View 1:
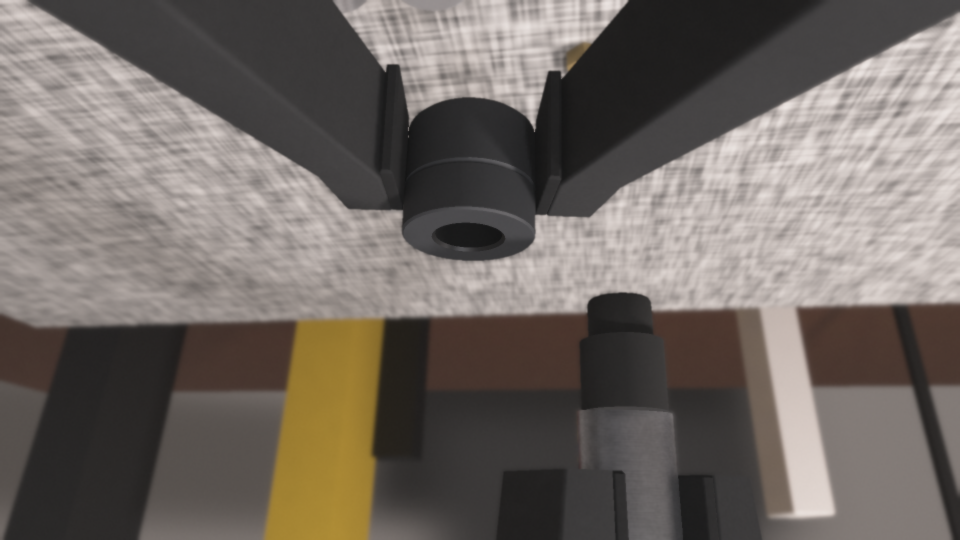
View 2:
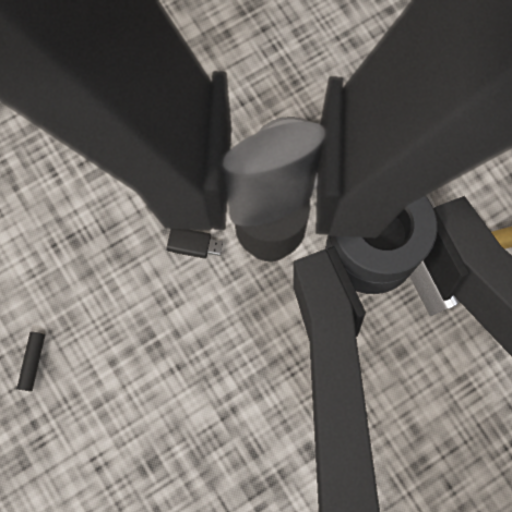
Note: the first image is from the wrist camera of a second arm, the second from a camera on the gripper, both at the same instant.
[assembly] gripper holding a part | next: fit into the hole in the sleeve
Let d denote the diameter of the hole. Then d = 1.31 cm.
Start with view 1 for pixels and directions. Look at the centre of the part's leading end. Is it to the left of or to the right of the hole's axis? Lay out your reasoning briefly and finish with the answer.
Tip at (618, 301), hole at (468, 237)
Gap along the axis ≈ 10.7 mm
Pushed straight in, it lands at (615, 251)
Its miss has a component of 147.0 px to the right
Scale that way ≈ 5.05 px/mm
Offset = 147.0 / 5.05 = 29.1 mm
Answer: right
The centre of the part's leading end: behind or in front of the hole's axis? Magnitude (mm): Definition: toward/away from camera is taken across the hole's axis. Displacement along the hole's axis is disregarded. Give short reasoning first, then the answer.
View 1: tip at (618, 301), hole at (468, 237)
View 2: tip at (269, 237), hole at (385, 223)
Let g be the gap along the axis, d the offset away from view 1's camera, and s the offset to the right in view 1
s ≈ 29.1 mm
In view 1 it looks 11.4 mm out along the axis: 0.92 g + 0.39 d - 0.05 s = 11.4
In view 2 it looks -22.0 mm across the axis (right is positive): -0.86 d - 0.52 s = -22.0
Solving: g = 10.6 mm, d = 8.0 mm
Answer: 8.0 mm behind
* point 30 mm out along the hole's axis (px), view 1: (463, 392)
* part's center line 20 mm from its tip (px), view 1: (624, 404)
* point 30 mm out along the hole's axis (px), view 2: (412, 176)
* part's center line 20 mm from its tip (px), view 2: (271, 206)
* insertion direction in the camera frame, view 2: [-0.01, 0.23, 0.97]
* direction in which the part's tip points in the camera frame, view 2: [-0.01, 0.23, 0.97]
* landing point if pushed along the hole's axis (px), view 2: (269, 250)
